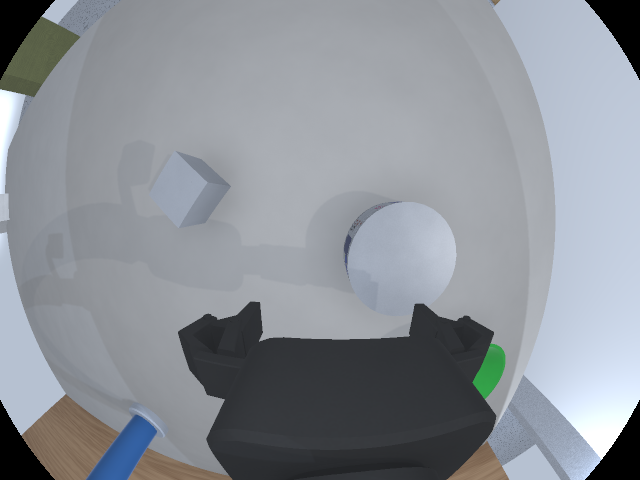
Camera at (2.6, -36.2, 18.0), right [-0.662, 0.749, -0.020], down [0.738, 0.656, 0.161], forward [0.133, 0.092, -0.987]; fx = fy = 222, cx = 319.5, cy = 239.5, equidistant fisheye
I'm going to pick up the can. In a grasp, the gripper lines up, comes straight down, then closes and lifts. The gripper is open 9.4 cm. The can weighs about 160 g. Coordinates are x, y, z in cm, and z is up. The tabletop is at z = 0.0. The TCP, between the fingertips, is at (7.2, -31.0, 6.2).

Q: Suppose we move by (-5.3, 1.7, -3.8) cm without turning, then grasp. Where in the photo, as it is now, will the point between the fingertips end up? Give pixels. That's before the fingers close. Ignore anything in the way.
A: (399, 260)

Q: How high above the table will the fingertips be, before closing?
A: 2.4 cm

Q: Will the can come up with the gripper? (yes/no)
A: yes

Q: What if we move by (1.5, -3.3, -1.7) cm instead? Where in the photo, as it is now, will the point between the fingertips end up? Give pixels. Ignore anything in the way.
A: (285, 294)

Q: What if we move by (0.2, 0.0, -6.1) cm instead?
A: (332, 287)

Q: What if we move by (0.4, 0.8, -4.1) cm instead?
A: (340, 304)

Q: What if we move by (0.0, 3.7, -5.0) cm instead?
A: (366, 316)

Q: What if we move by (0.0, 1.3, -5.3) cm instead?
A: (346, 299)

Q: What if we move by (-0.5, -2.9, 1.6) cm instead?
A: (304, 297)

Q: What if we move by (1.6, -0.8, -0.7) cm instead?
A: (312, 324)
